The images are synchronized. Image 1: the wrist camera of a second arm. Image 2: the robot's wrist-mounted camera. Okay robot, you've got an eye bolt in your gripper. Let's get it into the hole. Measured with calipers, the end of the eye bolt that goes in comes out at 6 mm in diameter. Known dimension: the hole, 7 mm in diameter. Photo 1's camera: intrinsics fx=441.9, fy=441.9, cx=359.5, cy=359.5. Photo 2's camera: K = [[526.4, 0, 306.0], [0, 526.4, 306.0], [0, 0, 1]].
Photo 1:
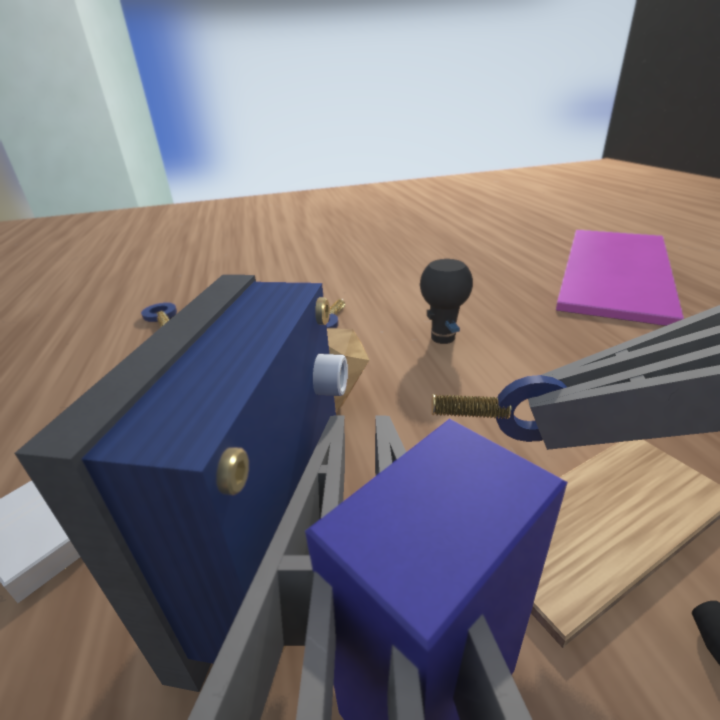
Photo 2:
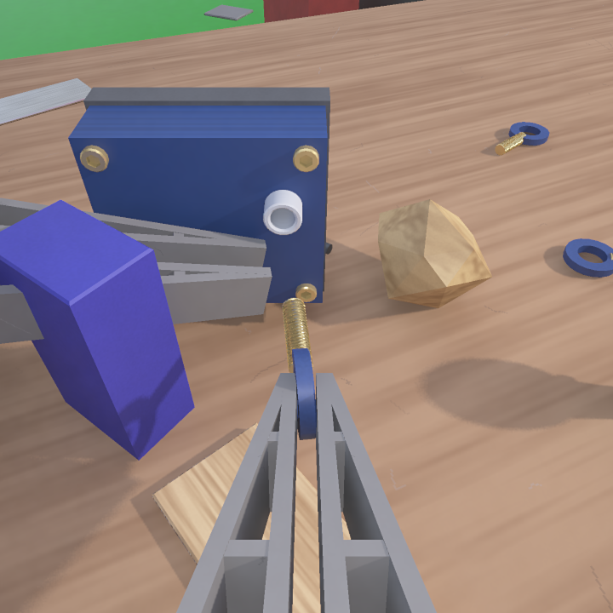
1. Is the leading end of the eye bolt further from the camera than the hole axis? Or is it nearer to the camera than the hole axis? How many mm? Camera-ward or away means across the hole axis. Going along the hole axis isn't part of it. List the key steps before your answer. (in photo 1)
Photo 1: tip at (432, 404), hole at (343, 375)
Photo 2: tip at (293, 305), hole at (282, 220)
Let g be the gap along the axis, d the offset away from photo 1's camera, and s the offset downward in photo 1
s ≈ 6.2 mm
In photo 1 it looks 24.4 mm out along the axis: 0.98 g + 0.21 d - 0.01 s = 24.4
In photo 2 it looks 3.9 mm across the axis (right is positive): 0.85 d - 0.53 s = 3.9
Solving: g = 23.1 mm, d = 8.5 mm
Final answer: 8.5 mm further
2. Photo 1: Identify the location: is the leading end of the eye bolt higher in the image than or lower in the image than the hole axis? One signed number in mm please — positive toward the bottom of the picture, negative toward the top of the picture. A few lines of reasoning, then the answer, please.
Tip at (432, 404), hole at (343, 375)
Gap along the axis ≈ 23.2 mm
Pushed straight in, it lands at (348, 399)
Its miss has a component of 23.0 px toward the bottom of the picture
Scale that way ≈ 3.7 px/mm
Offset = 23.0 / 3.7 = 6.2 mm
Final answer: 6.2
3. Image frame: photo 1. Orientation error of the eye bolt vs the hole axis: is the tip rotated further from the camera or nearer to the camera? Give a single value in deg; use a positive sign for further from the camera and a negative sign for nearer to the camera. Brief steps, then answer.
If it were straight, the eye bolt would be seen about 89° from end-on
It's seen about 96° from end-on
Its back end leans 96 - 89 = 7° further from the camera, so its tip points nearer to the camera
Final answer: -7
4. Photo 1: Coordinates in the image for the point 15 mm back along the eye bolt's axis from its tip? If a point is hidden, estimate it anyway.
(488, 407)
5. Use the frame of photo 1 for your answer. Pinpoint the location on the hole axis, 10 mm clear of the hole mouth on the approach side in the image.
(381, 377)
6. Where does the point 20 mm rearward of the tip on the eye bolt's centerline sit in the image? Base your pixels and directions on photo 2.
(300, 368)
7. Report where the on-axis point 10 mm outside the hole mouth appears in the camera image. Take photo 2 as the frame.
(281, 242)
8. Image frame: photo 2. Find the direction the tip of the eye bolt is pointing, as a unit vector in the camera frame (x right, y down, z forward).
[-0.10, -0.74, 0.67]
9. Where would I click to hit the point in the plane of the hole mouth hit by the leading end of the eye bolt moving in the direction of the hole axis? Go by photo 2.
(294, 248)
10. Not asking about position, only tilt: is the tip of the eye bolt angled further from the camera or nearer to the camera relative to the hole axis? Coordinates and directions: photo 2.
nearer
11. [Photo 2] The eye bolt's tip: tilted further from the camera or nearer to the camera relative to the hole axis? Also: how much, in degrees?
3° nearer
